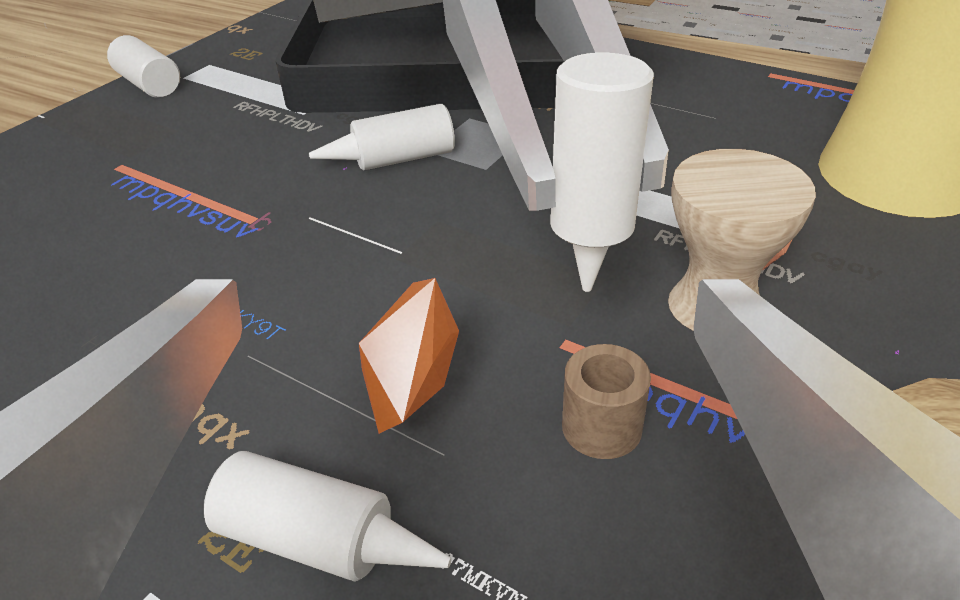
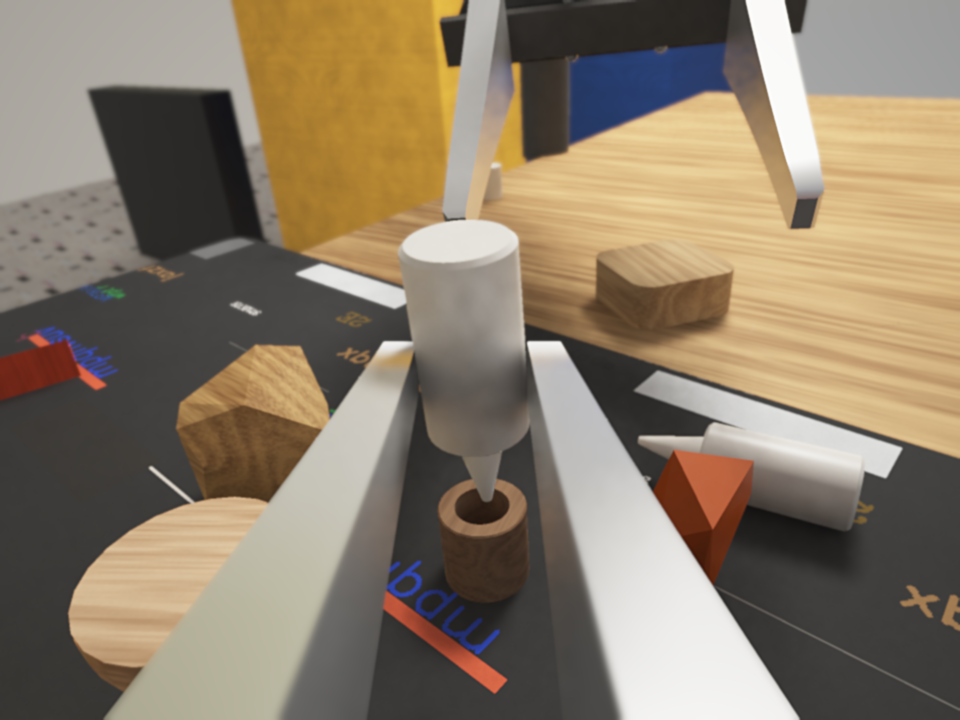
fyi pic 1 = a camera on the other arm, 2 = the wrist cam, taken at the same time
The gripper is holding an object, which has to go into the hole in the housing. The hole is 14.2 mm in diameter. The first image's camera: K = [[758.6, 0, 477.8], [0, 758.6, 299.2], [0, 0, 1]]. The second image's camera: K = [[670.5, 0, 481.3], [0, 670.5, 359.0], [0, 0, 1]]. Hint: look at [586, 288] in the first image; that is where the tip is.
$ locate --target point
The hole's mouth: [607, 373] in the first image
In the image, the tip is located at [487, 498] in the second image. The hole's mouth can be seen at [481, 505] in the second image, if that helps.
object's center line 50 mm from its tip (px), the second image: [463, 295]
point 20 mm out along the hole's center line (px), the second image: [476, 441]
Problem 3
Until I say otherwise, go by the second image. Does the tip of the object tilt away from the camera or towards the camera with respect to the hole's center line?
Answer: away
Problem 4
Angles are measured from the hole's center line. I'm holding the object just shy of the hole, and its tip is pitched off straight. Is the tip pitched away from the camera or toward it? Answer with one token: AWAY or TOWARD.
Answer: AWAY
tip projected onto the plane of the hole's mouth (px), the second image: [491, 552]
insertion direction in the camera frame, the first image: [0.04, 0.75, 0.66]
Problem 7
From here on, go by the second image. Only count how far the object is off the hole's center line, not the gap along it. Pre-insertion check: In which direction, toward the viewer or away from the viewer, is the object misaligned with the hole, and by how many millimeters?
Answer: Toward the viewer, 16.4 mm
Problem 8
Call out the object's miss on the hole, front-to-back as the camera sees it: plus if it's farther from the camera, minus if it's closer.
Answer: -16.4 mm
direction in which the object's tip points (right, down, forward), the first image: [0.02, 0.79, 0.62]
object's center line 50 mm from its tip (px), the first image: [601, 114]
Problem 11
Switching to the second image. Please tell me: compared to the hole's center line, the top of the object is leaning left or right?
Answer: left
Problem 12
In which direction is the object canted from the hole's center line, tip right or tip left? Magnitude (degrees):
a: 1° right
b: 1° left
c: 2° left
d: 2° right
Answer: d
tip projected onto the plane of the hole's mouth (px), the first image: [583, 332]
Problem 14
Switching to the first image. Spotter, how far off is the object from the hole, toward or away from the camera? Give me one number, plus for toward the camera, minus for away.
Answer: -14.7 mm
